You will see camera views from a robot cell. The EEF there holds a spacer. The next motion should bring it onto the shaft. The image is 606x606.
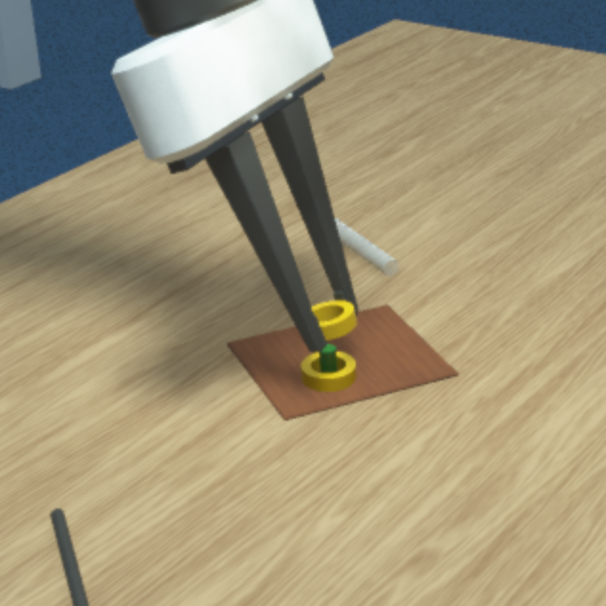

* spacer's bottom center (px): (330, 327)
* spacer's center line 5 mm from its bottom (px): (327, 318)
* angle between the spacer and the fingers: 10.8°
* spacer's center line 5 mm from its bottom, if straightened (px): (329, 318)
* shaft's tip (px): (327, 348)
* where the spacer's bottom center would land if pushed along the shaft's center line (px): (330, 345)
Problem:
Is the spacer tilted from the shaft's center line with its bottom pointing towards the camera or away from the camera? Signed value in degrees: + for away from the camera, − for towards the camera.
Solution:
-3.0
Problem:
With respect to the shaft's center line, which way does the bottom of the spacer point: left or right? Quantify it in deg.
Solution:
right, 10.5°
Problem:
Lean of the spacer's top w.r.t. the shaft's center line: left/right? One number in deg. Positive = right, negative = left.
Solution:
-10.5
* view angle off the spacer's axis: 64.7°
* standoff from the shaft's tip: 9.7 mm
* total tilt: 10.9°
